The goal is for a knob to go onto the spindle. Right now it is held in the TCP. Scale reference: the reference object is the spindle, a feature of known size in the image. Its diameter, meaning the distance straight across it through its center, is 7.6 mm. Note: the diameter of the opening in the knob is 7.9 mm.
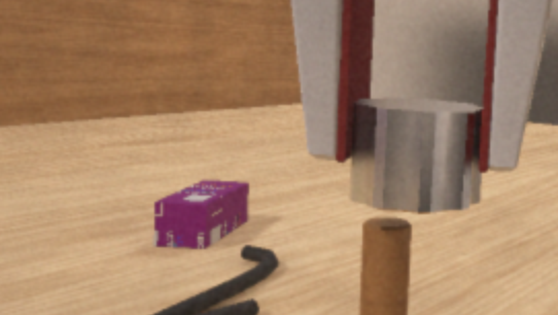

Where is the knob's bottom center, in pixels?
(414, 199)

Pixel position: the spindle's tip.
(387, 221)

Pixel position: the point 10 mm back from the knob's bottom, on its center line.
(418, 134)

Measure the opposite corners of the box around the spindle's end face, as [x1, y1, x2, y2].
[366, 216, 408, 226]

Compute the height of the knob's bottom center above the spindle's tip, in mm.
4.5

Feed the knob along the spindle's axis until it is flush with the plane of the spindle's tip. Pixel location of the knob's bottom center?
(413, 228)

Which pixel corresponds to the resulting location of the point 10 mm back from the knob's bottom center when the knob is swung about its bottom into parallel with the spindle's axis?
(417, 134)

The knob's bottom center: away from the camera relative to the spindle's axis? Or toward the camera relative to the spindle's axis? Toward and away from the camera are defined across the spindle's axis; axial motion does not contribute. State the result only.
toward

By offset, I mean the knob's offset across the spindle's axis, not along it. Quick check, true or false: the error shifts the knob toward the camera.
True

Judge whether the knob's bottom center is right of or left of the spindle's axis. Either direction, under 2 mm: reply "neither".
right
